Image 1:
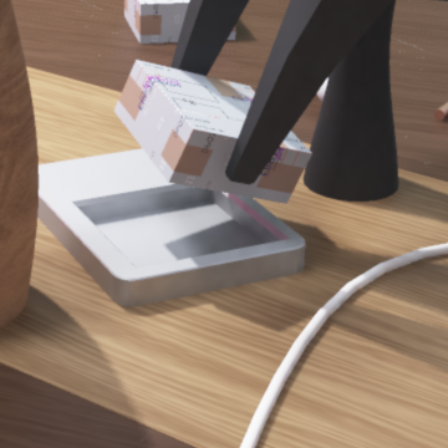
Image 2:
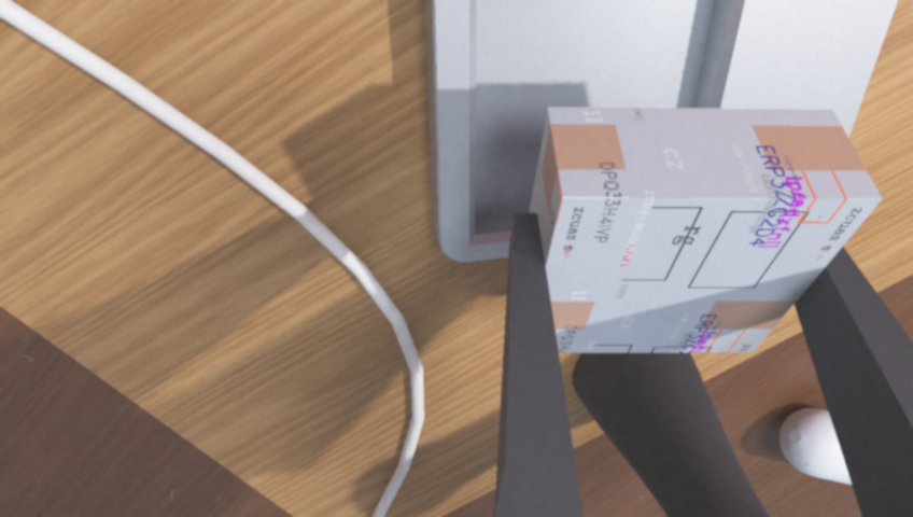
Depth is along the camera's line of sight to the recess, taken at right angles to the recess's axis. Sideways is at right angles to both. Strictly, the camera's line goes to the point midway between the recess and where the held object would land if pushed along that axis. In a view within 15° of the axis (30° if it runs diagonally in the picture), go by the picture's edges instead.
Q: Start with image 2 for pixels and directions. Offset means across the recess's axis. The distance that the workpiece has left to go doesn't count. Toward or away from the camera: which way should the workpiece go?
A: Toward the camera
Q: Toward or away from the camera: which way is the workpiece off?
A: Away from the camera
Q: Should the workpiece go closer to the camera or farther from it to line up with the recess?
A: Closer
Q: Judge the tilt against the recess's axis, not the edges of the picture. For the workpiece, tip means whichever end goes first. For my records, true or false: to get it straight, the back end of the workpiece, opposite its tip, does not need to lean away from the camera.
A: True
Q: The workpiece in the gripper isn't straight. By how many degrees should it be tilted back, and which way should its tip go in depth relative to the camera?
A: 7.6°, tip away from the camera
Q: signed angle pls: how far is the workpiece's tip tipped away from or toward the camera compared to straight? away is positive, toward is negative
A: -7.6°
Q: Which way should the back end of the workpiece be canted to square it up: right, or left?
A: It should be canted right.
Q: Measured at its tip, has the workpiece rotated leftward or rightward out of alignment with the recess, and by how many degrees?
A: Rightward, 20.5°
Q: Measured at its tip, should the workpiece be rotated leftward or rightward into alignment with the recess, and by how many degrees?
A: Leftward, 20.5°
